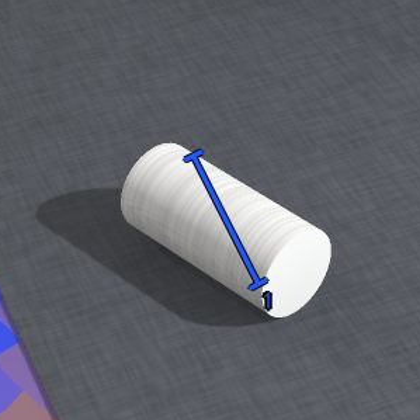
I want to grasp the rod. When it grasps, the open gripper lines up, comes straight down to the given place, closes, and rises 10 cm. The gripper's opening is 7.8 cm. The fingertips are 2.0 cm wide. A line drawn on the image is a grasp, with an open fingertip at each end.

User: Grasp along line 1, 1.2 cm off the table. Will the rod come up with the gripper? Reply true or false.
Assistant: false
